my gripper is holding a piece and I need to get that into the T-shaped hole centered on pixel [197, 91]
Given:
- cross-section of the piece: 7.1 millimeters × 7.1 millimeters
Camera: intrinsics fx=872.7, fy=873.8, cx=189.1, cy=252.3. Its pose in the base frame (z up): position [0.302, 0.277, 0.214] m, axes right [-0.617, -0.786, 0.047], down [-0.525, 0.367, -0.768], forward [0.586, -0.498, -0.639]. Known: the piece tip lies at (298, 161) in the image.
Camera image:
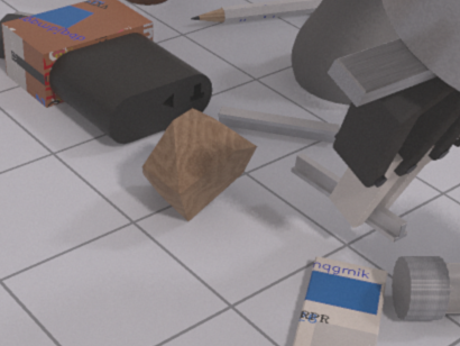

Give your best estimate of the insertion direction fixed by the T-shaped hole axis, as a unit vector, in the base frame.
[1.00, 0.00, 0.00]
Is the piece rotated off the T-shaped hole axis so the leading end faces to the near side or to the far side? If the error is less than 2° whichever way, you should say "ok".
ok
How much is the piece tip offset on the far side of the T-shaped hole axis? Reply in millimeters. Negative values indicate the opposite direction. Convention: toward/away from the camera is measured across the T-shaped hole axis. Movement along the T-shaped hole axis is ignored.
-6.3
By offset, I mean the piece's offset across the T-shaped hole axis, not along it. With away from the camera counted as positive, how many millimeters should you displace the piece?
6.3 mm
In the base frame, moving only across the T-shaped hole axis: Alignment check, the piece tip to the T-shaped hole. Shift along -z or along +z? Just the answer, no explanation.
-z
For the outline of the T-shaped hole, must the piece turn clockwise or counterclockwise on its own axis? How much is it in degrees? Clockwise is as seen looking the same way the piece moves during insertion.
counterclockwise, 2°
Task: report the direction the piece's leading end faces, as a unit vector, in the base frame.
[1.00, 0.00, 0.00]
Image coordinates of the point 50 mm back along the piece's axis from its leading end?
(391, 224)
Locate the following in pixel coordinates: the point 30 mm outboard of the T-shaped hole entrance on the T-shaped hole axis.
(240, 120)
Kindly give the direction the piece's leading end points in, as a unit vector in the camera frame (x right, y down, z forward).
[-0.62, -0.53, 0.59]
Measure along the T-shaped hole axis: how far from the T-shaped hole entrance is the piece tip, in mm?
71.1 mm
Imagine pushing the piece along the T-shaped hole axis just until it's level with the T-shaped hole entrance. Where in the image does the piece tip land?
(188, 87)
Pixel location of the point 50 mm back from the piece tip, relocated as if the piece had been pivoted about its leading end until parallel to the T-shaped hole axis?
(391, 224)
